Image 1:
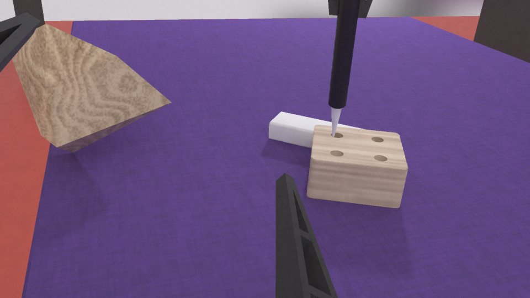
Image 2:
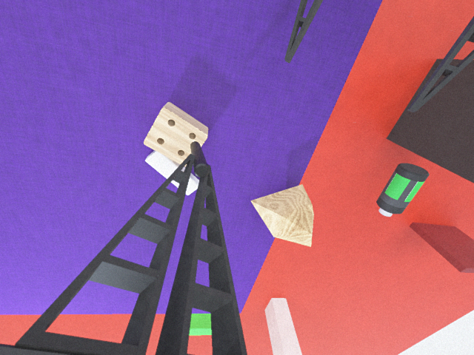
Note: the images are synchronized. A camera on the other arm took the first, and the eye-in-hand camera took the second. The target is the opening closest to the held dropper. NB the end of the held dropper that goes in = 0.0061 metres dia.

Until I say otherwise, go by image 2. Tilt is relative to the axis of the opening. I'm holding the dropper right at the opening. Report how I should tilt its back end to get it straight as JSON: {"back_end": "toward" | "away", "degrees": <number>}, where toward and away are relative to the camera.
{"back_end": "away", "degrees": 13}

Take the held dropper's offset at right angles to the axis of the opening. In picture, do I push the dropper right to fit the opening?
No

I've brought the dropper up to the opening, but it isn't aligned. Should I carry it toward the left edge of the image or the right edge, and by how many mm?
The left edge, 3.2 mm

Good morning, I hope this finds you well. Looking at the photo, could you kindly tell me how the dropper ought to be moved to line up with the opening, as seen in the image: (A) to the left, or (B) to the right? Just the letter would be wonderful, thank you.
A

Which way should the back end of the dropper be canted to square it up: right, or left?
It should be canted left.

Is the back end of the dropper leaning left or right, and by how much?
Right, 5°
